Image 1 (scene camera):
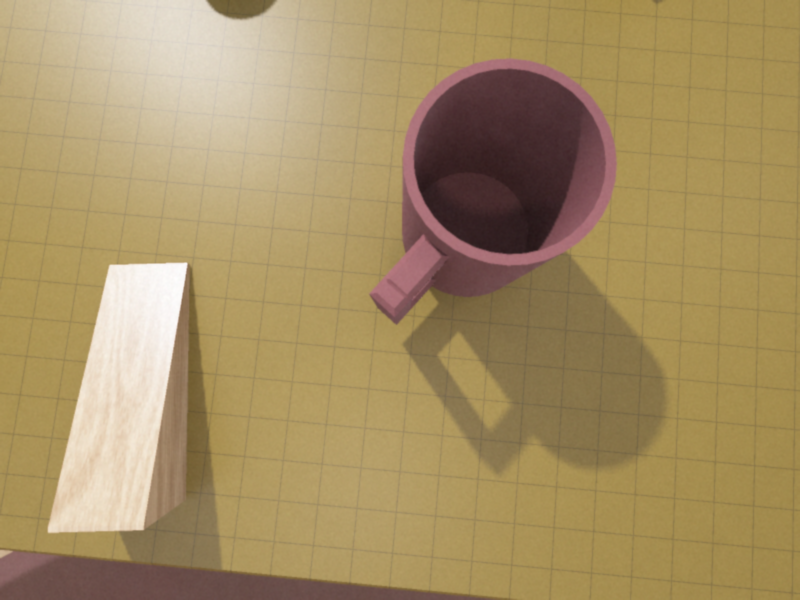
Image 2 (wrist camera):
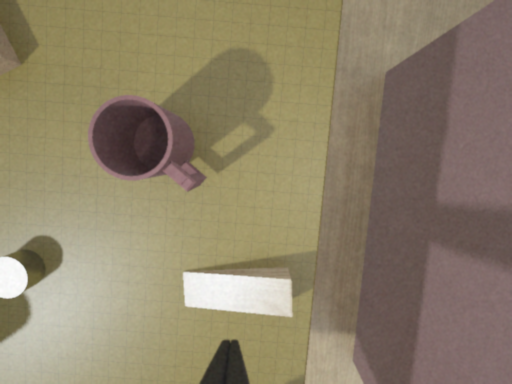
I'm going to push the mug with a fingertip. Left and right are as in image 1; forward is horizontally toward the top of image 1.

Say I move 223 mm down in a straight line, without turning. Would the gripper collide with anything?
No
